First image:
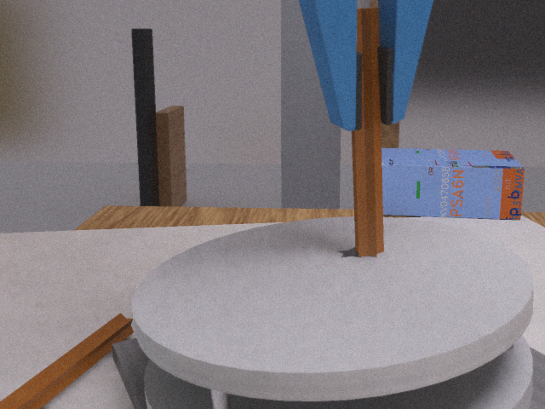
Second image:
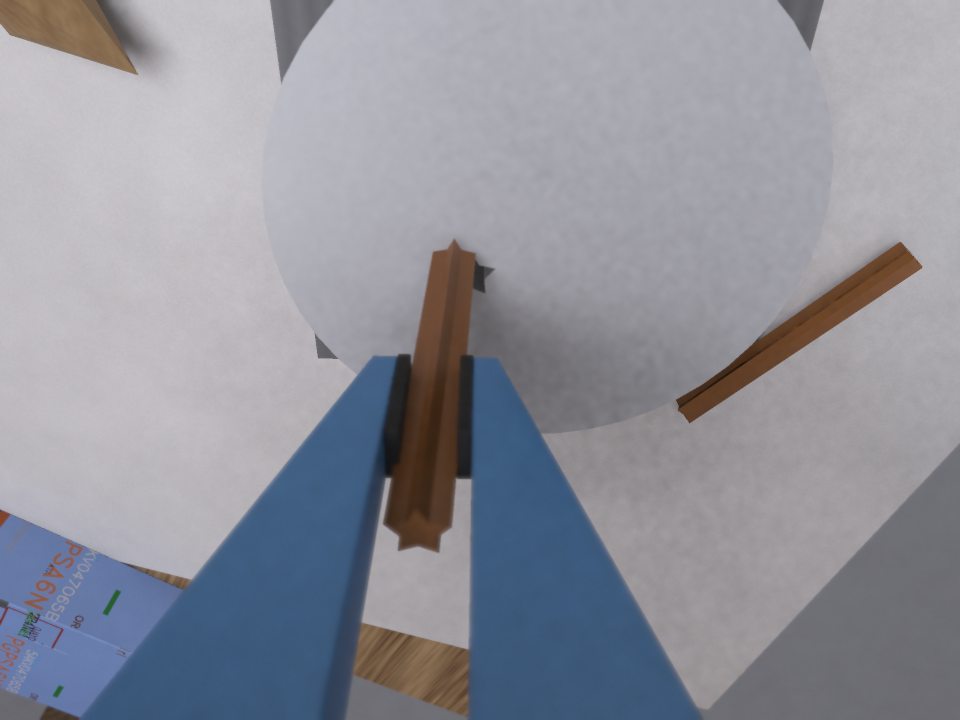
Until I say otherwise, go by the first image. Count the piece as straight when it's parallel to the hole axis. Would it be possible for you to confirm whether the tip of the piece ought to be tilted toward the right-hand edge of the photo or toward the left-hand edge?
It ought to be tilted toward the right-hand edge.
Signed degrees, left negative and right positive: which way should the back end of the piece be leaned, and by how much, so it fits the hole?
-2°
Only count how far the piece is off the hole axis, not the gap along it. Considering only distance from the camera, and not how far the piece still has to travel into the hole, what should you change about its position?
Move it farther from the camera
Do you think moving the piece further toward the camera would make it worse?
Yes
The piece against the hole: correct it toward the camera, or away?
away
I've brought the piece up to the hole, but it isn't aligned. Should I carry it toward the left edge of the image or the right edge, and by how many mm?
The left edge, 5.7 mm
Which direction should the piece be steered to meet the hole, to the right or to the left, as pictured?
It should be steered to the left.
